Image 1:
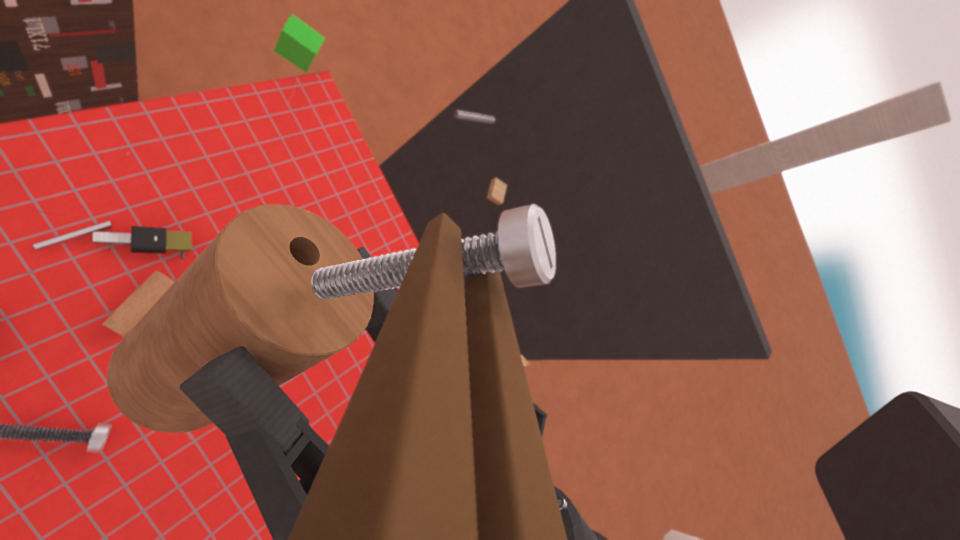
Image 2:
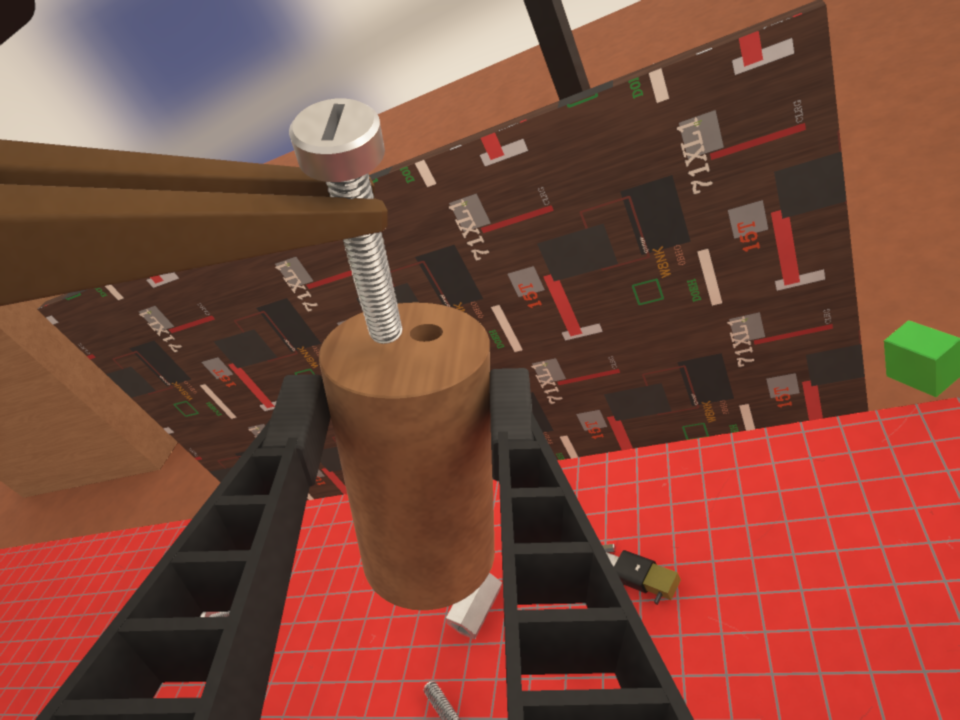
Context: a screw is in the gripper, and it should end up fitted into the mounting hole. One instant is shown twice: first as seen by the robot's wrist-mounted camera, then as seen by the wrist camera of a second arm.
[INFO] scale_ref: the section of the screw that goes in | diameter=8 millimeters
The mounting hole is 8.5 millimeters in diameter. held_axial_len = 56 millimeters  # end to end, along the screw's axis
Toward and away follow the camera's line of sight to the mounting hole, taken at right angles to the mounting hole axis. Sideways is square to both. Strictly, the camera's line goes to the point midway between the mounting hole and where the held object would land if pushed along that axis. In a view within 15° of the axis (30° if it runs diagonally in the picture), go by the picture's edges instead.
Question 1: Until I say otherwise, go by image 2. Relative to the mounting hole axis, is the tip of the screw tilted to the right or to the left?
Right

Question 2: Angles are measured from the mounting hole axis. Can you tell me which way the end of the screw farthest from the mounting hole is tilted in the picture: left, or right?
Left

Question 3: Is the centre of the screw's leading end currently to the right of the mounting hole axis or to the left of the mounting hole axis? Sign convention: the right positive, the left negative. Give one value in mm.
-9.8

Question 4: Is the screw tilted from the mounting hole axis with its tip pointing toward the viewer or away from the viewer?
Away

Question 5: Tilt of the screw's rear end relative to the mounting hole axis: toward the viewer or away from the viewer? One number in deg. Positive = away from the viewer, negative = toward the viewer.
-19

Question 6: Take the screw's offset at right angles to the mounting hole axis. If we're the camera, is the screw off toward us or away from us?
toward us

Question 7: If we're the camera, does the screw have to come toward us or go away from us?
away from us
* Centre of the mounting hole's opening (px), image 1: (305,251)
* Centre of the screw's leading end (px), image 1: (322,283)
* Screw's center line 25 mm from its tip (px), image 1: (407,268)
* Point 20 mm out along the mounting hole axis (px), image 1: (349,213)
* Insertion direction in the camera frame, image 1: [-0.75, 0.43, 0.51]
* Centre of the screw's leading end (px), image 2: (386,331)
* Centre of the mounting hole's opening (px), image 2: (426,332)
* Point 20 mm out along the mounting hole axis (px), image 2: (419,261)
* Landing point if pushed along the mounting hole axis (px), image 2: (389,353)
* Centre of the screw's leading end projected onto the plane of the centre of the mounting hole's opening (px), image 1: (308,294)

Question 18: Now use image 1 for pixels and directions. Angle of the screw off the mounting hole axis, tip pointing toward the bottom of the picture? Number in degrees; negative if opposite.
-19
